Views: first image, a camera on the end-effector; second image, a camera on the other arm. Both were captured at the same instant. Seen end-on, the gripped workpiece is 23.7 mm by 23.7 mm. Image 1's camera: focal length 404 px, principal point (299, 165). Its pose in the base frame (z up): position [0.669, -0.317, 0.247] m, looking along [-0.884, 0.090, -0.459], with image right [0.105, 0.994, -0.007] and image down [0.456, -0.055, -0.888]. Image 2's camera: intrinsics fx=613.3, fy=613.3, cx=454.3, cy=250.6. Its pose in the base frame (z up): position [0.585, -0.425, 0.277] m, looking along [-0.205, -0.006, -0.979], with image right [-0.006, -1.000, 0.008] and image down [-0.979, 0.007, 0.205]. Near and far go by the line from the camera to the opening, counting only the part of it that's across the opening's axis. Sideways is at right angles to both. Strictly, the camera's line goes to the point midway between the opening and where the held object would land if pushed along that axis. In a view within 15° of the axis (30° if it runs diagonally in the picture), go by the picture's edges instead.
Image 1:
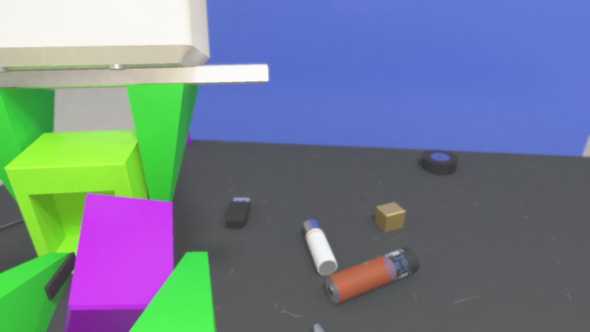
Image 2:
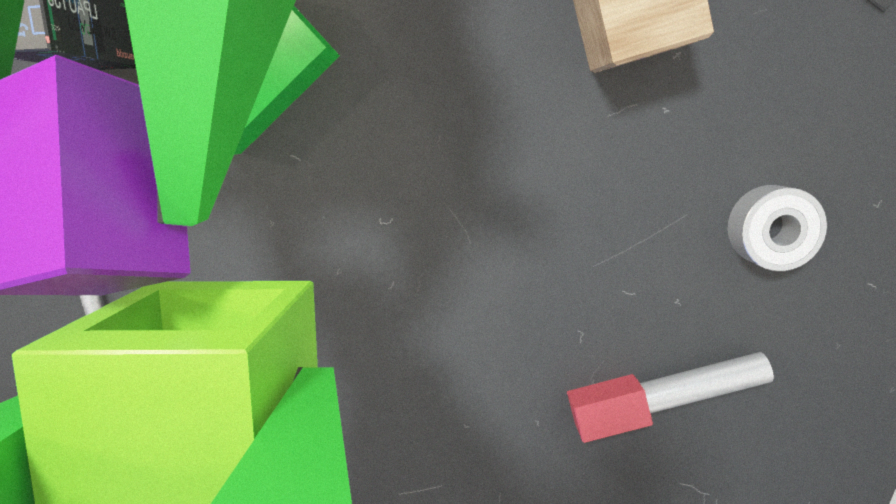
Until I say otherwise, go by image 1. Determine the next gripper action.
Tilt the gripped workpiece's tail end 17° left and 12° to the near side, pivoting on its leading end. Twist it 22° counterclockwise, as seen from its tail end. Shift the gripped workpiece 10.7 mm left and 13.4 mm to the far side. Then push it straight in.
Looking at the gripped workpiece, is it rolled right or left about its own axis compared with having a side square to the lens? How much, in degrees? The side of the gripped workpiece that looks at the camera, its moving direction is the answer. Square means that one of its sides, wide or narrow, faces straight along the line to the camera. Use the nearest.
6° right
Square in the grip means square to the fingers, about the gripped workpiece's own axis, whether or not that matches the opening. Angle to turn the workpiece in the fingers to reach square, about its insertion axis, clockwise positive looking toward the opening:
-25°
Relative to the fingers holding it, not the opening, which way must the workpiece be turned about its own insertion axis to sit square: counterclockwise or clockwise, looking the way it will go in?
Counterclockwise
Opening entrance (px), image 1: (81, 226)
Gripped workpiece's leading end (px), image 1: (124, 219)
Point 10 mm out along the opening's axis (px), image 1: (69, 245)
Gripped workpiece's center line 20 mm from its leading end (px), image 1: (120, 276)
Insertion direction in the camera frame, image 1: [-0.10, -0.46, 0.88]
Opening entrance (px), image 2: (195, 307)
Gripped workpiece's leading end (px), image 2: (86, 286)
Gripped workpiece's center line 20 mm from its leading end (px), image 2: (80, 175)
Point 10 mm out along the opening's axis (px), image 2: (190, 254)
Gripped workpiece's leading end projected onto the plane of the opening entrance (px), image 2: (90, 316)
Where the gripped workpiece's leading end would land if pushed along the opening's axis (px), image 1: (129, 210)
